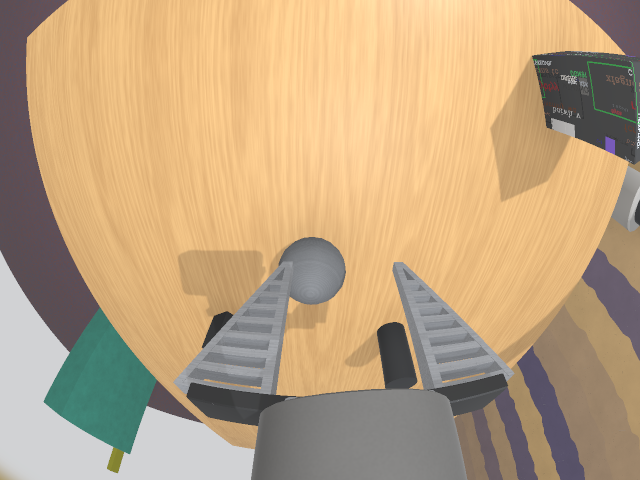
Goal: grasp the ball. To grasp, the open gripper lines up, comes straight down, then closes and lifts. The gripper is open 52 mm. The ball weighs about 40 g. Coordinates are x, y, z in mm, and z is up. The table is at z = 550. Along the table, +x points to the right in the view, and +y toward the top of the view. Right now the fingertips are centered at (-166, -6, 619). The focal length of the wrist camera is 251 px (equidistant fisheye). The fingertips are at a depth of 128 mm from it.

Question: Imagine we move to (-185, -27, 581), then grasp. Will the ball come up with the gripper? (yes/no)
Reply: no

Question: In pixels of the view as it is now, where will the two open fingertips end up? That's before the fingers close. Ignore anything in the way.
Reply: (273, 254) and (348, 255)

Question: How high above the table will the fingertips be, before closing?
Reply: 31 mm

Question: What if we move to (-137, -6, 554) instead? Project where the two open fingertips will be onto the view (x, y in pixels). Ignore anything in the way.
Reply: (342, 210) and (410, 212)

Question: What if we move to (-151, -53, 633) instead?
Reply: (321, 340) and (405, 338)

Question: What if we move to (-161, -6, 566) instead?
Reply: (308, 217) and (382, 218)

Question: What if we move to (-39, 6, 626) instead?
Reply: (515, 253) and (563, 251)

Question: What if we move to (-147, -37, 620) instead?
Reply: (328, 308) and (413, 306)

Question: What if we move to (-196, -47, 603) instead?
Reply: (255, 296) and (332, 298)

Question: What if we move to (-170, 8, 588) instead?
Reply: (290, 212) and (377, 213)
